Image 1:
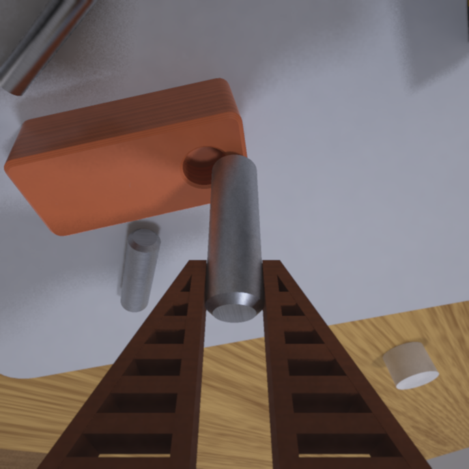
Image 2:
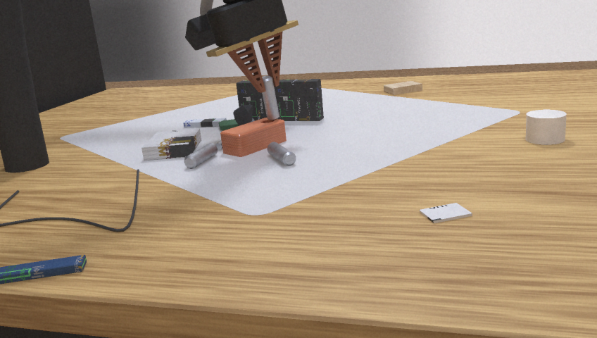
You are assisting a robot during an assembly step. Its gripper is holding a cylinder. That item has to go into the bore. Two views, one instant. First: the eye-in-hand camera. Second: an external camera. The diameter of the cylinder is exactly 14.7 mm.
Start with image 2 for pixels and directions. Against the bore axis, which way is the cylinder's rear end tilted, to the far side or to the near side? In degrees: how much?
Near side, 11 degrees

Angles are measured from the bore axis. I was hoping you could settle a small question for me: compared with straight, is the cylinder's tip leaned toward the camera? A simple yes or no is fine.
No

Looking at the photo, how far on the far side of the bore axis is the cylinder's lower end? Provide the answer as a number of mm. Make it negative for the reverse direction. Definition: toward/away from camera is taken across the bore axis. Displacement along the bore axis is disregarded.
5.2

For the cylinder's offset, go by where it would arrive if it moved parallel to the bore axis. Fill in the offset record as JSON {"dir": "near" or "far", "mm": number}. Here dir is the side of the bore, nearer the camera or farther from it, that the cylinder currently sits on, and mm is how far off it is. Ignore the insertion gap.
{"dir": "far", "mm": 5.2}

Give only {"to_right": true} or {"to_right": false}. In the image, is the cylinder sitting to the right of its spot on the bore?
{"to_right": true}

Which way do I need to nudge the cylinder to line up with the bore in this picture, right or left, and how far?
Left, 7.7 mm

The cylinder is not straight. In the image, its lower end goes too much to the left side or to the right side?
right

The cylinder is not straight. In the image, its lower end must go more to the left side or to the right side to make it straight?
left
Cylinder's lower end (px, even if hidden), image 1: (234, 167)
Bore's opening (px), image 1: (206, 168)
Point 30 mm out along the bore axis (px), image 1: (218, 233)
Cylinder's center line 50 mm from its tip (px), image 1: (234, 307)
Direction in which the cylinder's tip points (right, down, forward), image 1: [0.00, -0.80, 0.60]
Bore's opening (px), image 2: (267, 121)
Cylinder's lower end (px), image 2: (273, 118)
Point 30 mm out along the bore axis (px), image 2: (264, 96)
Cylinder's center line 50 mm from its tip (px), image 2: (265, 78)
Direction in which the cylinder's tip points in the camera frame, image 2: [0.15, 0.86, 0.48]
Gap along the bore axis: 1.2 mm
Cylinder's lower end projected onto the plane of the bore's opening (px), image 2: (273, 119)
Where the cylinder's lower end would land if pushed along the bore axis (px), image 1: (233, 165)

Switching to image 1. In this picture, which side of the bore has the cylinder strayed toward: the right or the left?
It has strayed toward the right.

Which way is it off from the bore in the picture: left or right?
Right

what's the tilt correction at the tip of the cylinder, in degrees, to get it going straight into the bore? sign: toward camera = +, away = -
-5°

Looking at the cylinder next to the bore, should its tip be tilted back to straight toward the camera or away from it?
Its tip should be tilted back away from the camera.
